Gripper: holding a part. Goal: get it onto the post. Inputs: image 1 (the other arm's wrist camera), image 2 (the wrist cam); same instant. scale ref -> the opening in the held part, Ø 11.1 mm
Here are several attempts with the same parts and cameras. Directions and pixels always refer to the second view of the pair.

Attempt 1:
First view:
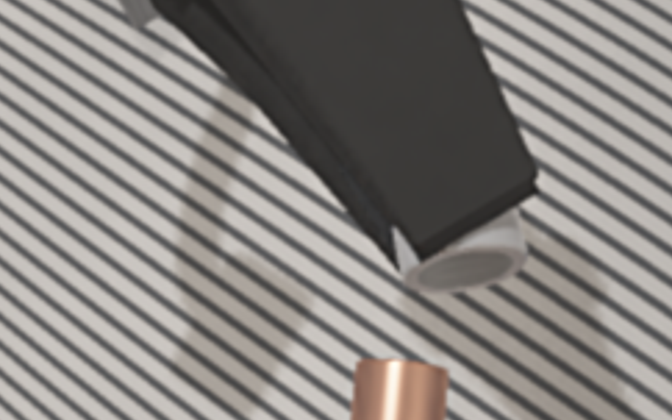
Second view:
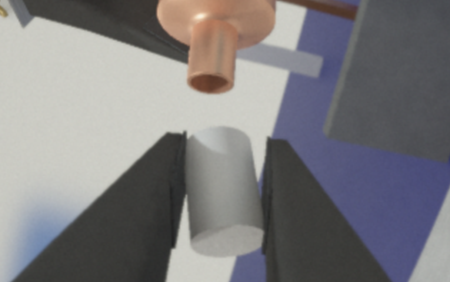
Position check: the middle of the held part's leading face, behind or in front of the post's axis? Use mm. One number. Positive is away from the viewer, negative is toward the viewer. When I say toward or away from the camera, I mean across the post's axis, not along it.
6

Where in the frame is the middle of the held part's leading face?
(217, 146)

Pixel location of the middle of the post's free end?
(210, 84)

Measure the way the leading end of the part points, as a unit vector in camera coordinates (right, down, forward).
[-0.13, -0.74, 0.66]

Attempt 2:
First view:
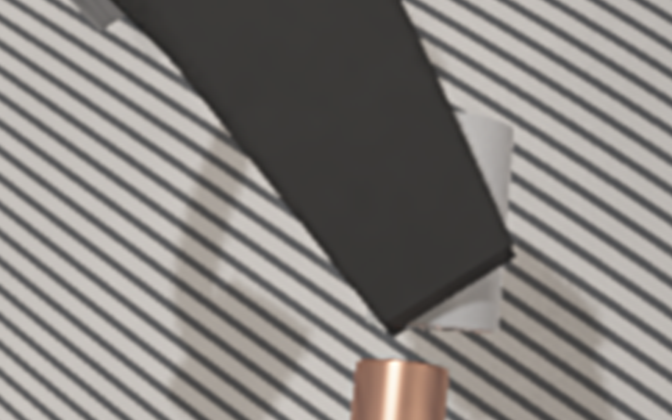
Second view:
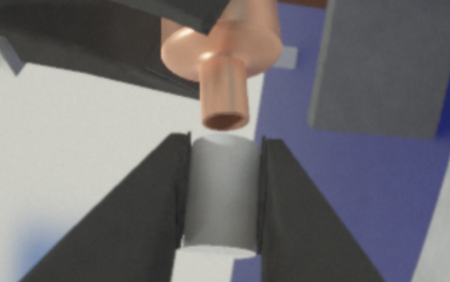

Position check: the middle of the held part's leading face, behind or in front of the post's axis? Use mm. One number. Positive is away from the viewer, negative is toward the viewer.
3

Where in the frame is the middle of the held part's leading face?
(226, 146)

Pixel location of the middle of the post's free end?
(225, 122)

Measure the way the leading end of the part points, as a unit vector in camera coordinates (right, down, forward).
[0.05, -0.88, 0.47]

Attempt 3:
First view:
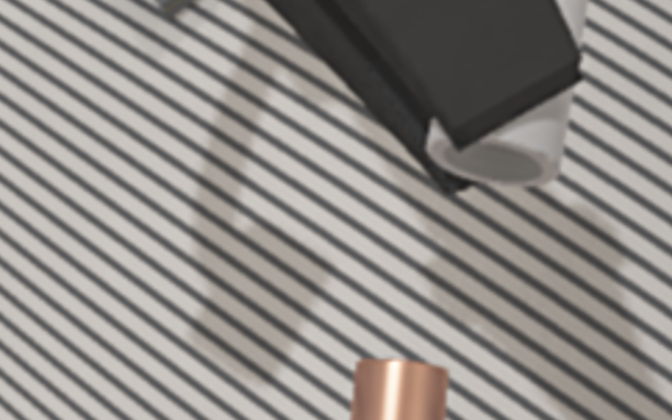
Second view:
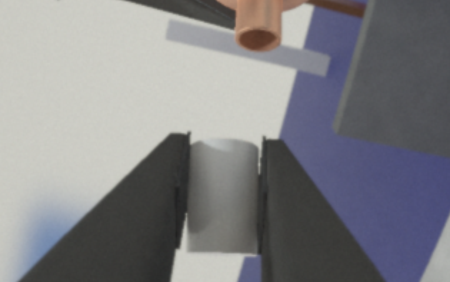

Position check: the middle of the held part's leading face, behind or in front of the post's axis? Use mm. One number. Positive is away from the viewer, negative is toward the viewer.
8

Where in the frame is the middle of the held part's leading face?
(224, 146)

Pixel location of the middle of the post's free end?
(258, 40)

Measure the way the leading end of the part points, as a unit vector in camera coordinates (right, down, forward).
[0.02, -0.93, 0.37]

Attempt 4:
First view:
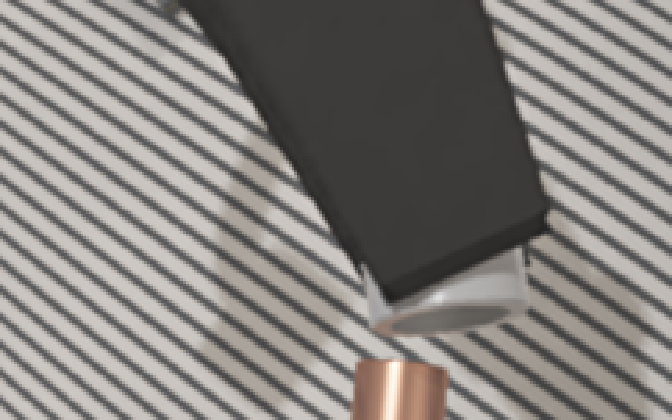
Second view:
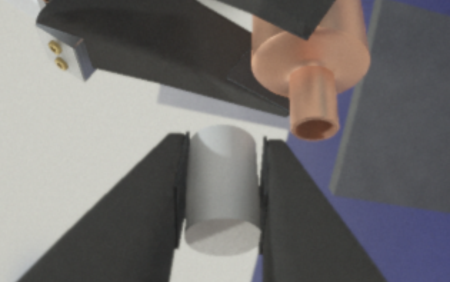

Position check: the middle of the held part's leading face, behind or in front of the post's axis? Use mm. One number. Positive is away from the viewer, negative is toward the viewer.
3

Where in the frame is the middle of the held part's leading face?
(222, 146)

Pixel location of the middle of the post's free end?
(314, 129)

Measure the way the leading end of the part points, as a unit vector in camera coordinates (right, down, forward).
[-0.04, -0.68, 0.73]
